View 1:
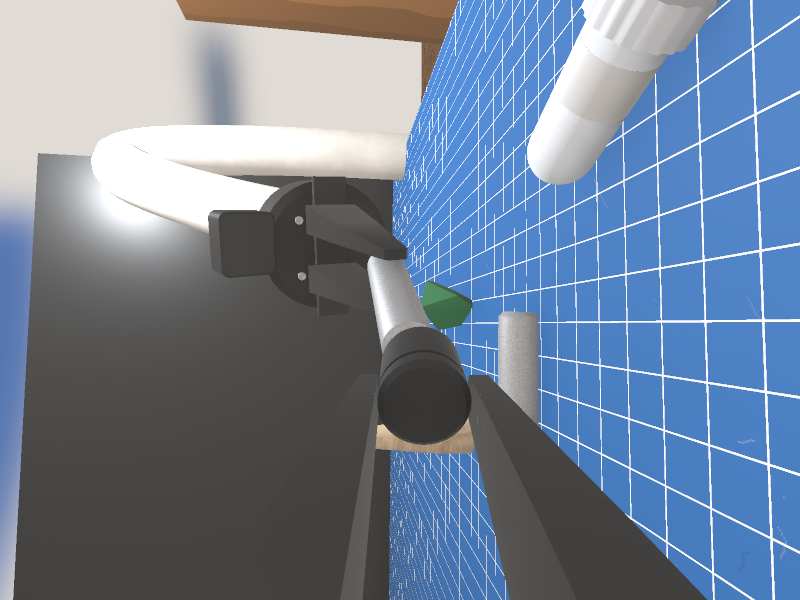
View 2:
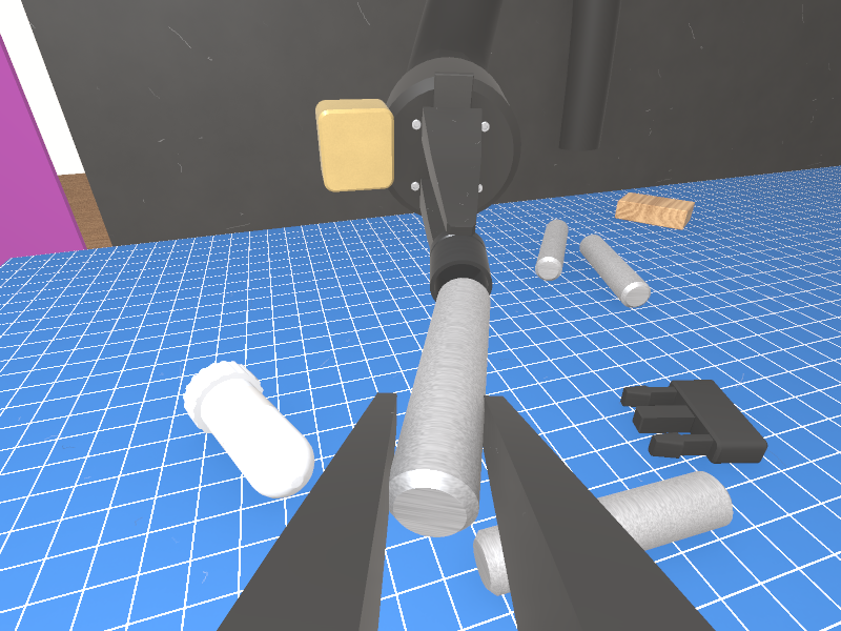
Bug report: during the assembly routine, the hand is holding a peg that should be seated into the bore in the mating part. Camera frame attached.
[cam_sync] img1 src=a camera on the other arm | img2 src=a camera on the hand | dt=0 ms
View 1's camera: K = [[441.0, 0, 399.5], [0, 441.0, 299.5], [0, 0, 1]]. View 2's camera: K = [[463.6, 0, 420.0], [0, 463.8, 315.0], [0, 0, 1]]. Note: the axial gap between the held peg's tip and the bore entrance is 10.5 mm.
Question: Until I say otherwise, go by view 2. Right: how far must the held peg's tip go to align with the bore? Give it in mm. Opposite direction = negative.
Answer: -0.6
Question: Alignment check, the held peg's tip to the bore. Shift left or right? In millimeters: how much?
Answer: Left, 0.6 mm
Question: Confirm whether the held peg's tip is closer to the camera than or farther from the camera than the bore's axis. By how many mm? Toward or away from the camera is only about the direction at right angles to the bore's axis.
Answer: Closer, 2.5 mm
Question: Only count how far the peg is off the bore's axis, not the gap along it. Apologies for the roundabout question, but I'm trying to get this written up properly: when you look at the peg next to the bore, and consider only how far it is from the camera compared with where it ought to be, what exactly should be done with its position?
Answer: Move it farther from the camera
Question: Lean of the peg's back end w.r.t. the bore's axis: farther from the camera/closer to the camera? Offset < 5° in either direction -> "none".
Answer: Closer
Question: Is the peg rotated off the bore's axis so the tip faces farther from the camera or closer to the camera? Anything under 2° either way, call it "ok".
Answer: Farther
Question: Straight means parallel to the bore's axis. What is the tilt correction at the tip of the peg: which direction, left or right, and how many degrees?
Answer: Left, 7°
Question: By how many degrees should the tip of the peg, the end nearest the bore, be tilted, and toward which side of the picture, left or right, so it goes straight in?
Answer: 7° to the left
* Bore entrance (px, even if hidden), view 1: [420, 363]
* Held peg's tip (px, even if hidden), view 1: [410, 349]
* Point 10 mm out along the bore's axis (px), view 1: [419, 349]
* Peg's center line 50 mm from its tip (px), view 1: [392, 288]
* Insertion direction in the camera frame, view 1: [-0.01, 0.25, -0.97]
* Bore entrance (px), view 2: [461, 287]
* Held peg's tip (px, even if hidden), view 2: [464, 299]
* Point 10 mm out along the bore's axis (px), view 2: [462, 304]
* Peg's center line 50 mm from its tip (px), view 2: [447, 402]
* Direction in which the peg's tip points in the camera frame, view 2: [0.16, -0.49, 0.86]
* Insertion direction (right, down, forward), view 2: [0.01, -0.61, 0.79]
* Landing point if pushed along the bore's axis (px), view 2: [462, 280]
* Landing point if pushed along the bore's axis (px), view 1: [411, 363]
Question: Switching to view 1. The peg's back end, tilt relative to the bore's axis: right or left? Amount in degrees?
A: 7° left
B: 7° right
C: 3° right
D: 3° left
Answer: A
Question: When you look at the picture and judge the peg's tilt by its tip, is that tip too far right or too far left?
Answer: The tip is too far right.
